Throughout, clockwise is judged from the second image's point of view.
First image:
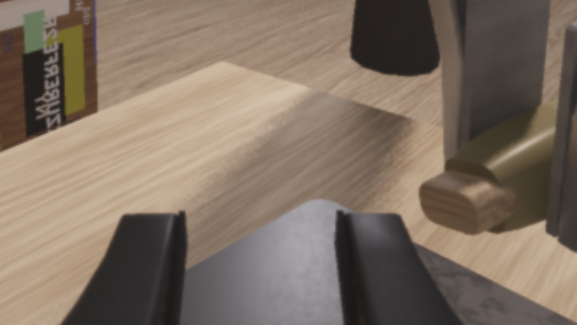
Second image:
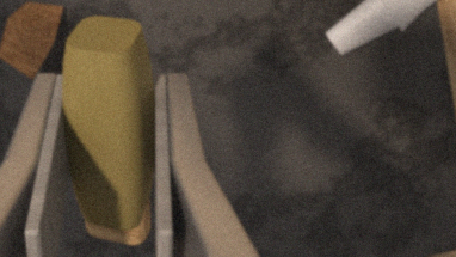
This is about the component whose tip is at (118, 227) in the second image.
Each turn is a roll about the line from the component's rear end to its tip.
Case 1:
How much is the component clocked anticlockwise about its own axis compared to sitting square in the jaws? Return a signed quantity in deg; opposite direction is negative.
-17
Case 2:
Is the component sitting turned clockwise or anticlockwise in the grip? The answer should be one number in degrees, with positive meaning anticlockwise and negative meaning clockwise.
-17
